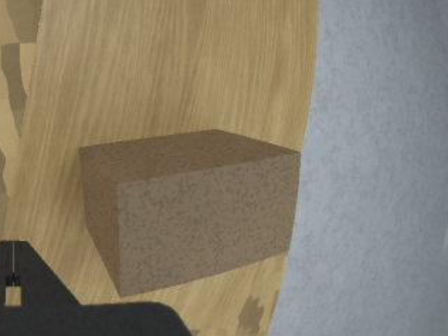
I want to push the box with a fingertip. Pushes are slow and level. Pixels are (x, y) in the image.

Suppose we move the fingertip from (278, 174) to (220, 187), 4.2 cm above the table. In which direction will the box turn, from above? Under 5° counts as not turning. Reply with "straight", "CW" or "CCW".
straight

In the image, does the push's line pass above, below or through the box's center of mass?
Through it

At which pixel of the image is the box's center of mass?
(183, 195)

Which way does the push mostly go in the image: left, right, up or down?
left
